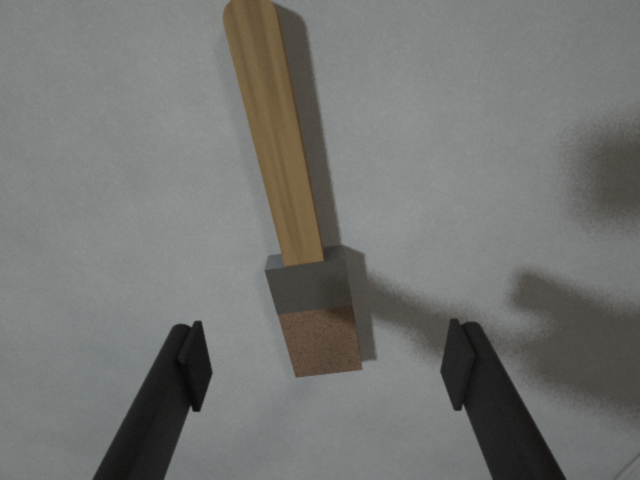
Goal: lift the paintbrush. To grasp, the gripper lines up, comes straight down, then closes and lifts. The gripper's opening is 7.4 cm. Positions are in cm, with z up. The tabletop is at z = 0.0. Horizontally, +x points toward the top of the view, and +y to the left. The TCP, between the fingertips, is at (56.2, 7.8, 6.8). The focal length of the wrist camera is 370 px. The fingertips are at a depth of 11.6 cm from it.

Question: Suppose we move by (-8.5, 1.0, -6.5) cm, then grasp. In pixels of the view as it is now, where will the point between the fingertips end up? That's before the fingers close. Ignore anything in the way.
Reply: (306, 374)

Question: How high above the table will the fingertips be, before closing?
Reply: 0.3 cm

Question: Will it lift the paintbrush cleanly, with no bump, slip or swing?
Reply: No

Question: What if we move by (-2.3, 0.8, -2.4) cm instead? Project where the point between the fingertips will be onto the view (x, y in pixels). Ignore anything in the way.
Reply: (304, 345)

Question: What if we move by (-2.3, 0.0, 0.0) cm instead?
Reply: (325, 396)

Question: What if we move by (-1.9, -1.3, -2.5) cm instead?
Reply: (358, 336)

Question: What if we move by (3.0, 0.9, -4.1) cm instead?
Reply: (300, 206)
